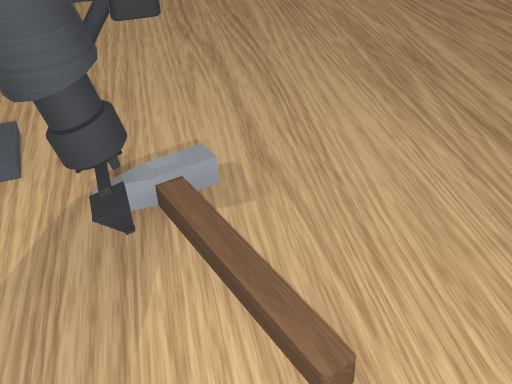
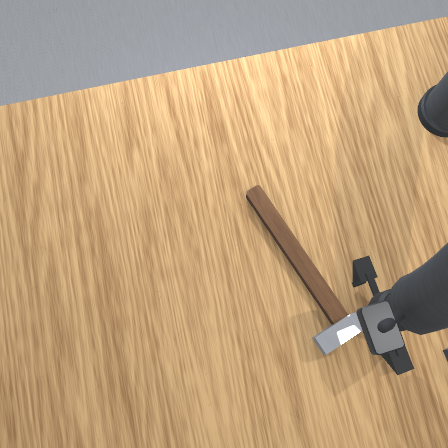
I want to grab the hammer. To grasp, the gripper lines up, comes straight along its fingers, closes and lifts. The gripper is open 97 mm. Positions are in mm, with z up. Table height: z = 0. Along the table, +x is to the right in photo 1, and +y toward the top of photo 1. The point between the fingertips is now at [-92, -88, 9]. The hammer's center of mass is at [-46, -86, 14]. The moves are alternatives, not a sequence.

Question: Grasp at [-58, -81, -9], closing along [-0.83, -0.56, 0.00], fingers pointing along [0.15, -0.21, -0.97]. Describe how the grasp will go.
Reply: A finger hits the hammer on the way in.

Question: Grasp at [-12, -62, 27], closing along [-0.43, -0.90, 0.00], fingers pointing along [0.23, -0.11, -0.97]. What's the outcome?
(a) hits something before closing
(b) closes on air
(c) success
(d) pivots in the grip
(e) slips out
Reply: e

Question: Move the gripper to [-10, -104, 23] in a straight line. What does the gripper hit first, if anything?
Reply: The hammer
